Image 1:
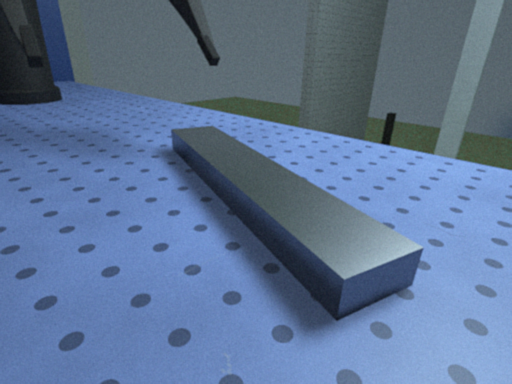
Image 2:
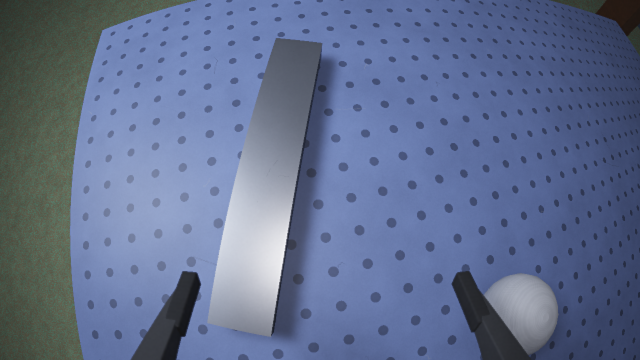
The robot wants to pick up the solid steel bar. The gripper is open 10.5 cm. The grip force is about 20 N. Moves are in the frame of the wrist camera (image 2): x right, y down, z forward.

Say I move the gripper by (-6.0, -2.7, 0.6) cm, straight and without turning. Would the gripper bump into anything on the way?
No

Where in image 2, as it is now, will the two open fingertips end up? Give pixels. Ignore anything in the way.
(94, 206) and (311, 216)

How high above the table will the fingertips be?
7.1 cm

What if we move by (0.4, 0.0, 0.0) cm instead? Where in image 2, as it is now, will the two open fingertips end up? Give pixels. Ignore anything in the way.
(208, 279) and (461, 277)

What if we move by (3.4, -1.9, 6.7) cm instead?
(295, 215) and (459, 214)
